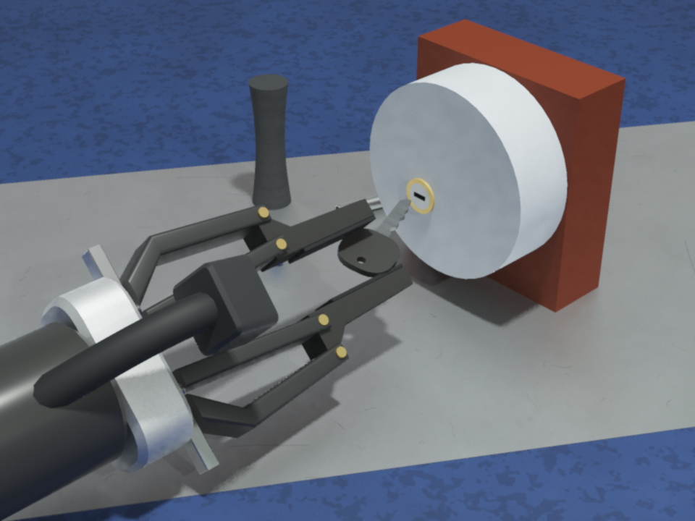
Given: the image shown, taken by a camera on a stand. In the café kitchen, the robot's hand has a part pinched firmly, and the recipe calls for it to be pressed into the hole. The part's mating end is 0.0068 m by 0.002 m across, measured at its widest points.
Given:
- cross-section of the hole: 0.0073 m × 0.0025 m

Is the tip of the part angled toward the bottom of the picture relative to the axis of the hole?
no
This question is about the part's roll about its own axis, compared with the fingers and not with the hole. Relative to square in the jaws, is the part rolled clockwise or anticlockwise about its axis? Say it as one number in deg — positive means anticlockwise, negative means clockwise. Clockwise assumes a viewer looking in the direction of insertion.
+30
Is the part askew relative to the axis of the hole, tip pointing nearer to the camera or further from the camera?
further
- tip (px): (409, 201)
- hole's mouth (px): (419, 196)
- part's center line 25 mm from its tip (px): (385, 231)
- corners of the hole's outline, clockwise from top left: (414, 191), (425, 196), (425, 201), (413, 196)
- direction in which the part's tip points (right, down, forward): [0.45, -0.57, 0.69]
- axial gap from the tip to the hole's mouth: 6.8 mm
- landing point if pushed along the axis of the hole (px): (419, 196)
